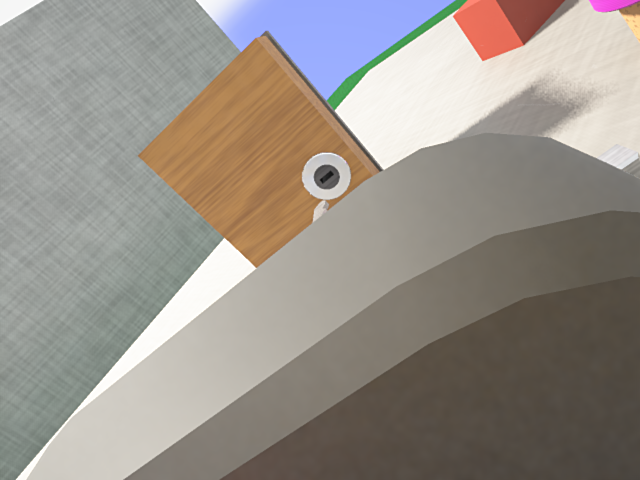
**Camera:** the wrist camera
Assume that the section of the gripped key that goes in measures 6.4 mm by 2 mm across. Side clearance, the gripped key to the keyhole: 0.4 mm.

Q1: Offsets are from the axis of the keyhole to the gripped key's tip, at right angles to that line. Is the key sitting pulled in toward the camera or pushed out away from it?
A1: Pulled in toward the camera, 3.0 mm.
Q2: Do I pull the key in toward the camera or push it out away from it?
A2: Push it out away from the camera, 3.0 mm.
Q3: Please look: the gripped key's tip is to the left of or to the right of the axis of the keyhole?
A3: Left
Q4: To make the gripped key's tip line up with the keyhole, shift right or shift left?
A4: Right
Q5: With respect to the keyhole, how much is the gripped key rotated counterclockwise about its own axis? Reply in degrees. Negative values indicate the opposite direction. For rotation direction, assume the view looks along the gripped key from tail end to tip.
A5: 0
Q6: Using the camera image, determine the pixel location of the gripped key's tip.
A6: x=322, y=203
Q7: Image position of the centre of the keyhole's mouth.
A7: x=326, y=177
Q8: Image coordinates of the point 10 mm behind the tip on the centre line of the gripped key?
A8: x=321, y=212
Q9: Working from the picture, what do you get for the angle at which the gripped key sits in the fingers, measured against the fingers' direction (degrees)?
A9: 2
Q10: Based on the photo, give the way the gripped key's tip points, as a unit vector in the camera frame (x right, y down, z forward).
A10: [0.04, -0.41, 0.91]
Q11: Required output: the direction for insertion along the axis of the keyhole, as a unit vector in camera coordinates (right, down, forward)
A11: [-0.01, -0.42, 0.91]
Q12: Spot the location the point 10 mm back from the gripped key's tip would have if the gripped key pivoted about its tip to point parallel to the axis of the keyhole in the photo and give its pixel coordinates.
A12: x=323, y=213
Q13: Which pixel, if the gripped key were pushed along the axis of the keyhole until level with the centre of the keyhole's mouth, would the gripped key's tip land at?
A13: x=321, y=171
